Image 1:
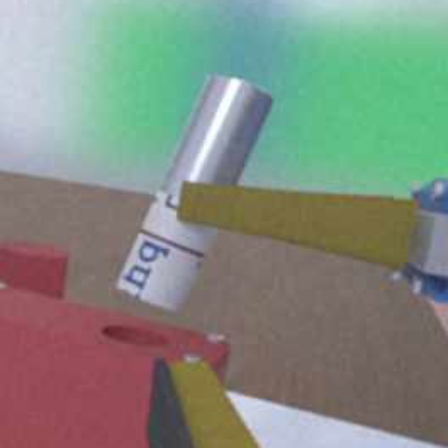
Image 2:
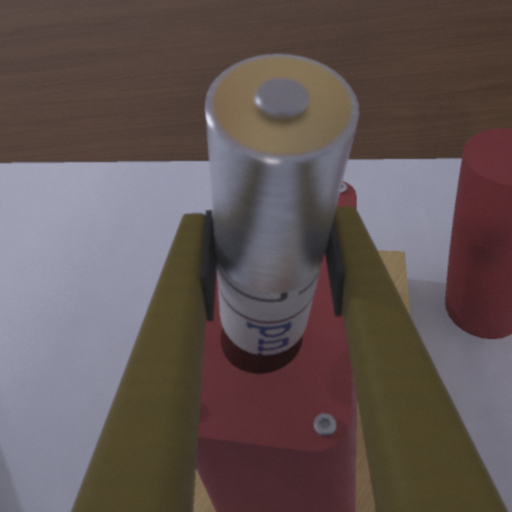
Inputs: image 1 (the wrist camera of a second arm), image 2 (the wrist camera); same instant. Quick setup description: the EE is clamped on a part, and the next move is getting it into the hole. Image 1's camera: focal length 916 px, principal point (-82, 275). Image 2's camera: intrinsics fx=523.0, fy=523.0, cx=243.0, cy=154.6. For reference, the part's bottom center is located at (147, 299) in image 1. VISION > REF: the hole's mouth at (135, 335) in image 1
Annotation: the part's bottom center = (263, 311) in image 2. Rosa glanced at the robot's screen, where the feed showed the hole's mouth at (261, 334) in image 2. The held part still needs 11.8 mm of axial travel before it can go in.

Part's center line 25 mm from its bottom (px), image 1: (180, 225)
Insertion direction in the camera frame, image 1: [-0.11, 0.97, 0.23]
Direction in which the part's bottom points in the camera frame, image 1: [-0.37, 0.92, 0.16]
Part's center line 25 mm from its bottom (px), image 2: (268, 260)
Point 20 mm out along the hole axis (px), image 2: (251, 284)
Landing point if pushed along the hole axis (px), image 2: (269, 339)
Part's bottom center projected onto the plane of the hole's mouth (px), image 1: (141, 335)

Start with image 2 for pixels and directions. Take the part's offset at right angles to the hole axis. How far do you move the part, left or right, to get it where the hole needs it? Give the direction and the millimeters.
1.7 mm left

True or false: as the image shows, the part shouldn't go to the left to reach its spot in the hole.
False

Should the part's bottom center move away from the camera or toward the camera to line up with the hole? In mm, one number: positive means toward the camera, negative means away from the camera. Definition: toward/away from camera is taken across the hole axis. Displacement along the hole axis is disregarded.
-1.9

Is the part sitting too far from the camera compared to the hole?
No

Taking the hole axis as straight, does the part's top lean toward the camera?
Yes

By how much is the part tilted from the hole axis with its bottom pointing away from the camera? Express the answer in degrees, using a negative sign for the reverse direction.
14

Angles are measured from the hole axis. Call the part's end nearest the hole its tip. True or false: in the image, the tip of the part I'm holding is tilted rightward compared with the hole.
False
